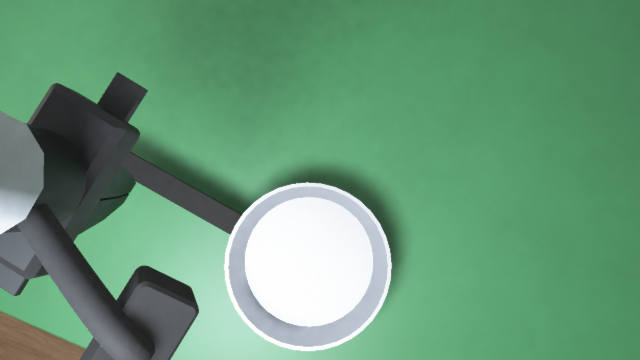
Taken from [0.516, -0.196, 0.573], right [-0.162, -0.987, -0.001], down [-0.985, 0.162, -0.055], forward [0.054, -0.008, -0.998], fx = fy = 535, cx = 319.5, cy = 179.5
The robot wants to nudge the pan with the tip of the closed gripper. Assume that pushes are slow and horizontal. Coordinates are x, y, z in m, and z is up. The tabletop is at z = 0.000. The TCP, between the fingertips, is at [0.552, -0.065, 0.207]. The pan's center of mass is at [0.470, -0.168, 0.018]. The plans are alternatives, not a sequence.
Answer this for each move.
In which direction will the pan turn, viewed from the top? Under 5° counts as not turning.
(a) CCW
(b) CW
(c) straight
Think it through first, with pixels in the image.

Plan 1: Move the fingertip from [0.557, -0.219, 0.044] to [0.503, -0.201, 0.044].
Center of mass: [300, 258]
Path: [336, 164] to [327, 221]
Looking along the push, its line passes 0.021 m left of the center of mass.
Pushing on the left turns it clockwise.
Answer: b

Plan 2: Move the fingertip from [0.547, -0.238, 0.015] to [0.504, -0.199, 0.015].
Center of mass: [300, 258]
Path: [355, 173] to [325, 220]
Looking along the push, its line passes 0.001 m left of the center of mass.
That leaves almost no lever to turn it.
Answer: c

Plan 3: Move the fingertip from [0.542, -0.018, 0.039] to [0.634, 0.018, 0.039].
Center of mass: [300, 258]
Path: [139, 212] to [91, 128]
Looking along the push, its line passes 0.113 m left of the center of mass.
The fingertip meets that side 60° from head-on, so it slides along it, and the force ends up near the center of mass.
Answer: c

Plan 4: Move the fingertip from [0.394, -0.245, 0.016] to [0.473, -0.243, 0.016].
Center of mass: [300, 258]
Path: [386, 319] to [371, 242]
Looking along the push, its line passes 0.075 m right of the center of mass.
Pushing on the right turns it counterclockwise.
Answer: a

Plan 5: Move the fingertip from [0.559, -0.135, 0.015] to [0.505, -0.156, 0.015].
Center of mass: [300, 258]
Path: [255, 178] to [284, 226]
Looking along the push, its line passes 0.002 m left of the center of mass.
That leaves almost no lever to turn it.
Answer: c
